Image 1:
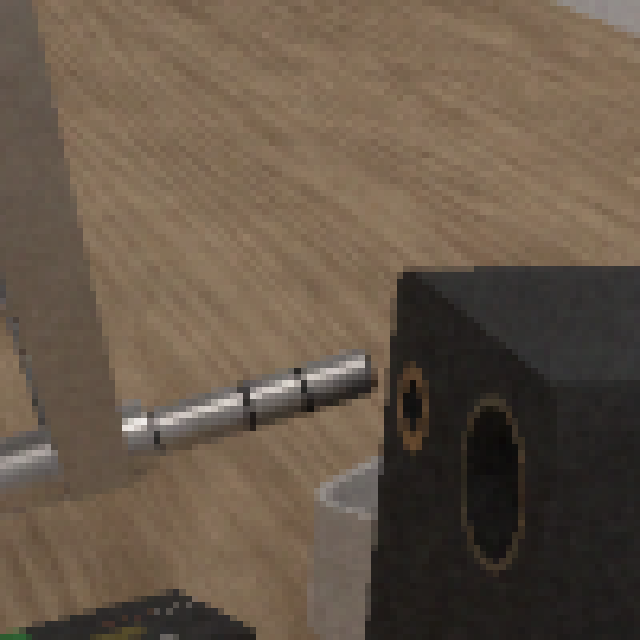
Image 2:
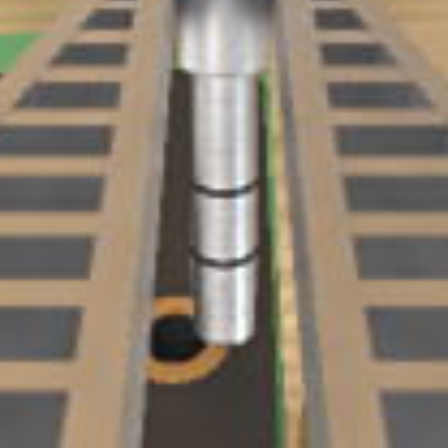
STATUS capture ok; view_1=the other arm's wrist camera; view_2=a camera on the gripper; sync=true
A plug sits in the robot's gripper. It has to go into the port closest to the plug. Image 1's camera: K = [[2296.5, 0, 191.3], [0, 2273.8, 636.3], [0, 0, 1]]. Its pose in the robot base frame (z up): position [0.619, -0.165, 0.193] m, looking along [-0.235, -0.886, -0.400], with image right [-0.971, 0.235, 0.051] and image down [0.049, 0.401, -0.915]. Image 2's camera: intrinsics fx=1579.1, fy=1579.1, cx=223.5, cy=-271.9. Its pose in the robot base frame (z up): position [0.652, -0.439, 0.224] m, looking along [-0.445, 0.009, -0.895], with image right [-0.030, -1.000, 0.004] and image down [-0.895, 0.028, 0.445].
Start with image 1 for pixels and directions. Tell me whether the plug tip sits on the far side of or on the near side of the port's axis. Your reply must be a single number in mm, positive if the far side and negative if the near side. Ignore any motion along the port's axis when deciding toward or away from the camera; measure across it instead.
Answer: 3.8
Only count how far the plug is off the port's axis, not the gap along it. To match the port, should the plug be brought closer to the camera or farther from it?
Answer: Closer
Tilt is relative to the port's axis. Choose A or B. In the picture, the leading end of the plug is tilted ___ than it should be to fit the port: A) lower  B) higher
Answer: B
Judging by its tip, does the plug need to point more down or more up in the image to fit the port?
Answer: down
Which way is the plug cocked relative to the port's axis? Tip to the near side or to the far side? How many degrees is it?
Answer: 7° to the near side
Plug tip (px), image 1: x=370, y=369
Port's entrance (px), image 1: x=412, y=407
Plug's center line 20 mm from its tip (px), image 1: x=223, y=413
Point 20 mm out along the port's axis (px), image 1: x=262, y=411
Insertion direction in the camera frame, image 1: [0.97, -0.05, 0.24]
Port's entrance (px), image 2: x=175, y=338
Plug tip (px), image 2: x=224, y=334
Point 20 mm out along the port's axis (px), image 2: x=167, y=193
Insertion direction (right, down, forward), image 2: [0.03, 0.89, 0.45]
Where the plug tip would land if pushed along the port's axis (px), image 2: x=225, y=364
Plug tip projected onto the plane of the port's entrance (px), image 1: x=402, y=369
